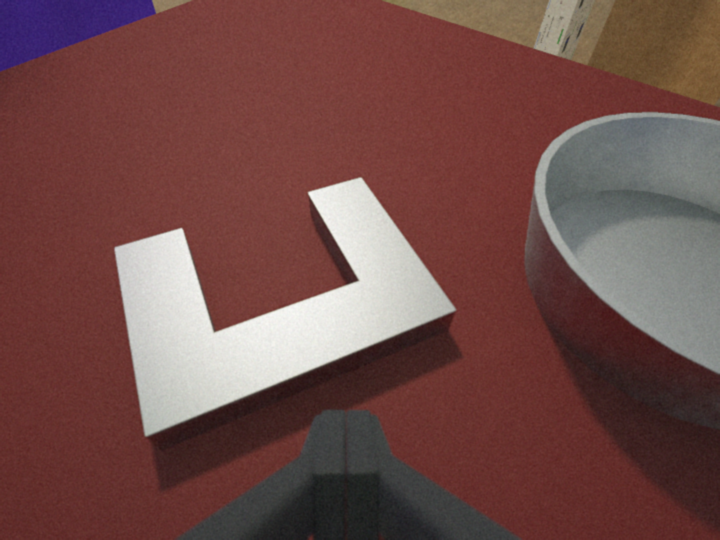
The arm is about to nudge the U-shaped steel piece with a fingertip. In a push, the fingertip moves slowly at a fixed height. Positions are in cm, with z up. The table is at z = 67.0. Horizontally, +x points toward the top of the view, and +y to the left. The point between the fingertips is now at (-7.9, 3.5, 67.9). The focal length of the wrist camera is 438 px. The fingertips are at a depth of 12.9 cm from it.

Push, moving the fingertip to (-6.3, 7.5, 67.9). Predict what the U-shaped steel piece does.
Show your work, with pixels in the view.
The push goes from (346, 436) to (219, 384).
In the view, it goes mostly left.
The center of mass is at (285, 302). Projected to the push's height, it's at (285, 297).
The push's line passes below the center of mass.
Pushing left, below the center of mass, turns it clockwise.
Answer: It slides, and turns clockwise by about 15° (seen from above).
